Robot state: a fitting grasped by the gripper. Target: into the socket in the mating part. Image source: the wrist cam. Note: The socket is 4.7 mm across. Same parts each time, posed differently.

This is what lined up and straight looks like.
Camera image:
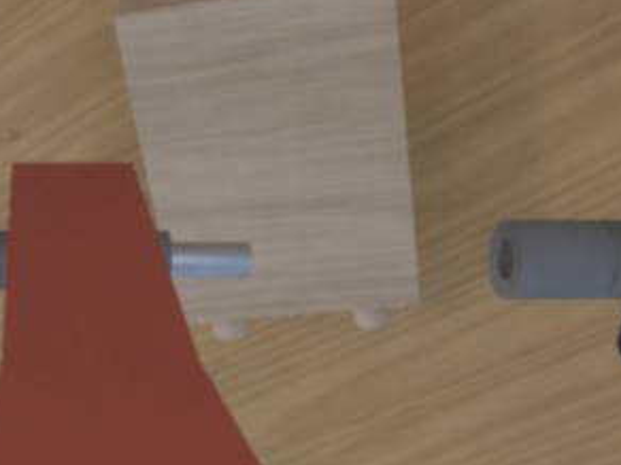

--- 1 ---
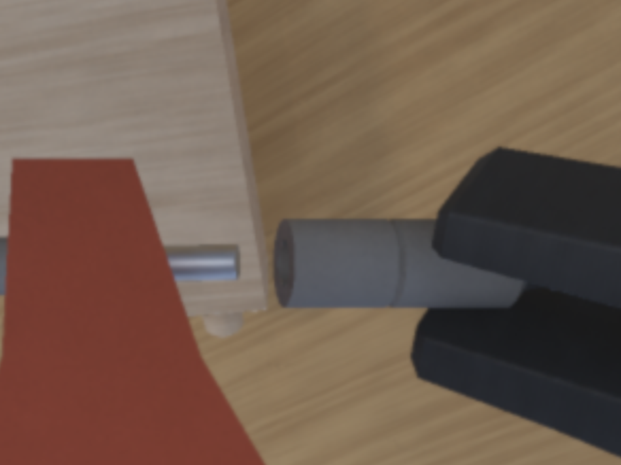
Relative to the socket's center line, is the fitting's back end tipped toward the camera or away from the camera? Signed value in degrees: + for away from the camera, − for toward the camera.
21
